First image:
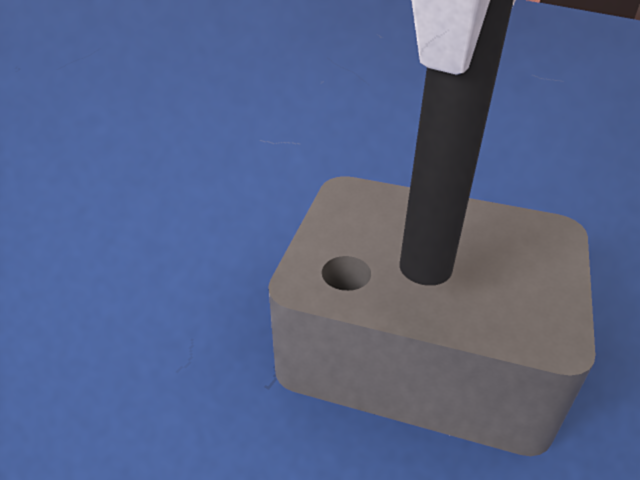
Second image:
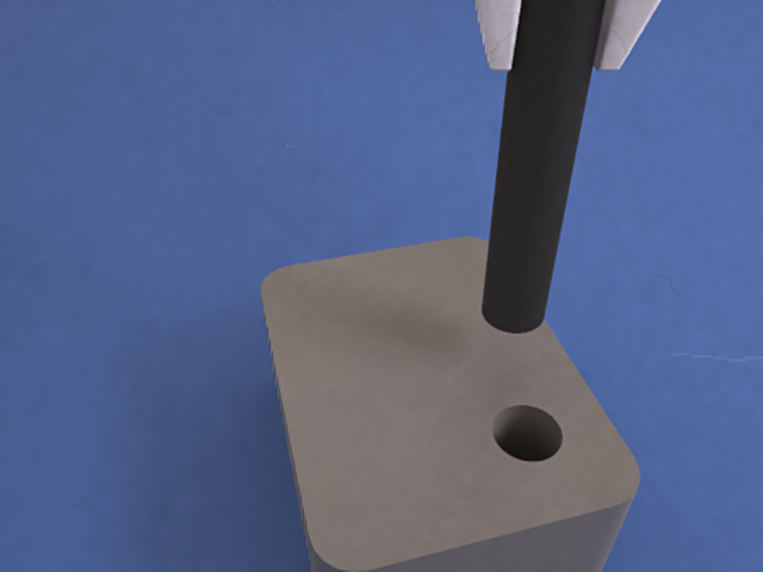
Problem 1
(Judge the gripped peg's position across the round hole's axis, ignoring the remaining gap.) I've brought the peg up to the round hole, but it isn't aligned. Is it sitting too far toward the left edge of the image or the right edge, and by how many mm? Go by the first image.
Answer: The right edge, 17 mm
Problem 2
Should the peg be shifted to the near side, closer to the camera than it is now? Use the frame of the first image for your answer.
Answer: No
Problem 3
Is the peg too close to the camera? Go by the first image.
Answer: Yes.
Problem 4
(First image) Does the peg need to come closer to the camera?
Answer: No.
